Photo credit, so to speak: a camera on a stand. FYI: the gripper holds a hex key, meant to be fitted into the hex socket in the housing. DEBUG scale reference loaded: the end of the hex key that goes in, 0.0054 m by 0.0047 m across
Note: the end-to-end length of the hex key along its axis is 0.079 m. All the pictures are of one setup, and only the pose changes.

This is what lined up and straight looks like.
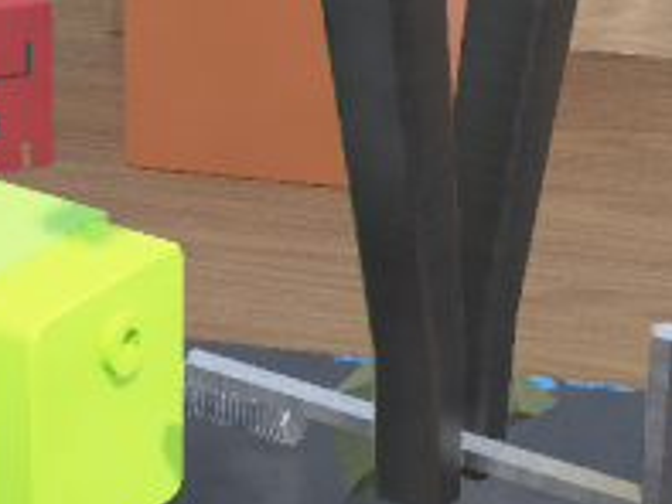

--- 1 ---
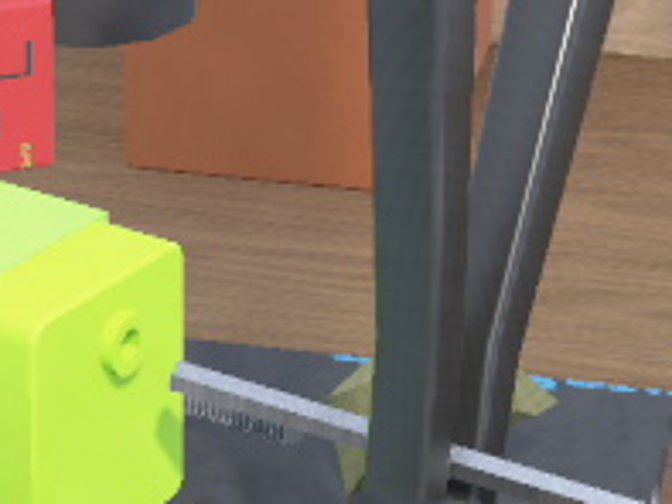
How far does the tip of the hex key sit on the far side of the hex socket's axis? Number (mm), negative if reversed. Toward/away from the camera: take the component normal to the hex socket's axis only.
+4.9

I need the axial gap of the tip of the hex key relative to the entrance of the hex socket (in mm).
6.1 mm

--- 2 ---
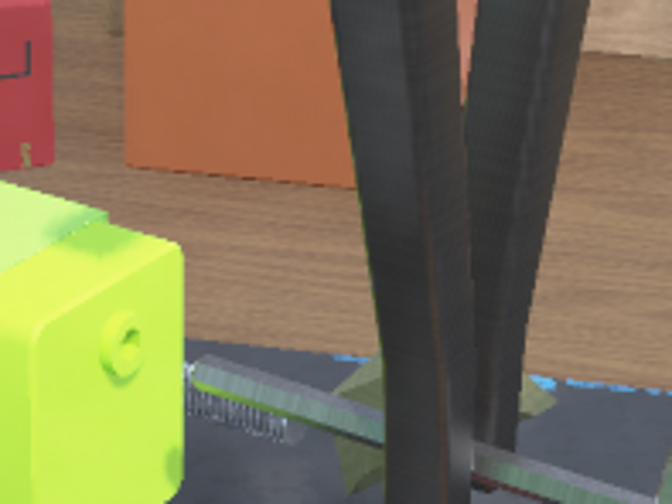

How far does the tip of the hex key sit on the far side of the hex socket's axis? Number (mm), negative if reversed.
-2.8

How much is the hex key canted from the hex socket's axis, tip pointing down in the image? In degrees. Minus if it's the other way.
-1

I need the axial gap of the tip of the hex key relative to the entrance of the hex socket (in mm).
14.5 mm

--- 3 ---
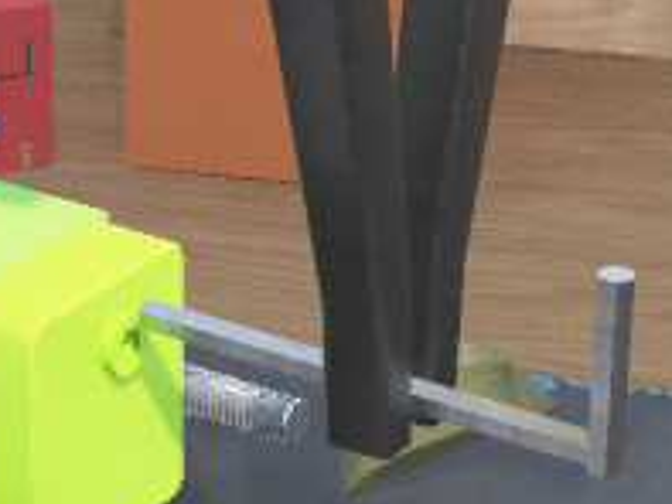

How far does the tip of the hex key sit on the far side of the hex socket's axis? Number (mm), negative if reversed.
-3.3

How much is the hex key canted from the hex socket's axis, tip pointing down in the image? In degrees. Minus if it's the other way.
0

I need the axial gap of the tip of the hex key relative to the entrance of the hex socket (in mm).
3.0 mm

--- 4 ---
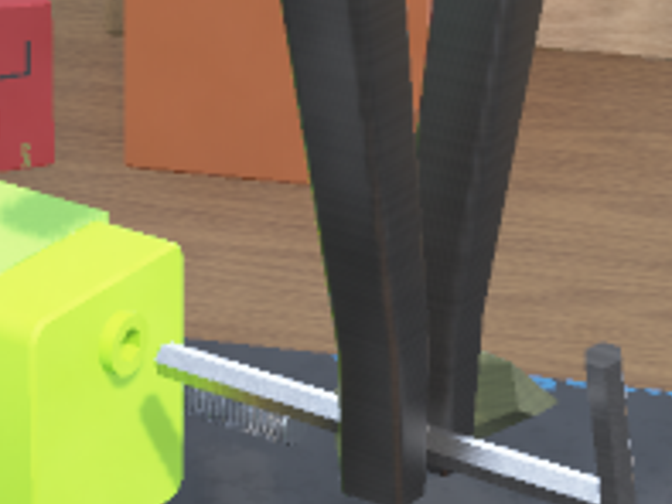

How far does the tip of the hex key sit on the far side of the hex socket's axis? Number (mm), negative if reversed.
-1.1

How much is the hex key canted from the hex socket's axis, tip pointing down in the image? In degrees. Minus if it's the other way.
0

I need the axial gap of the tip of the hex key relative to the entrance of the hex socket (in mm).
6.8 mm

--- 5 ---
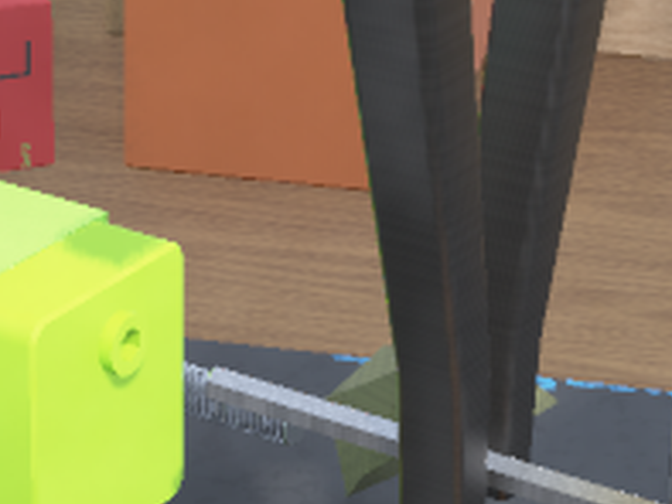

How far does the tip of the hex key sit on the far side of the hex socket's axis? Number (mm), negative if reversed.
-1.1

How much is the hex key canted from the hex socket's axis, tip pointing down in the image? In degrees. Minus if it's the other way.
0

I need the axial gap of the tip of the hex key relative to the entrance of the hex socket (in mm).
16.3 mm
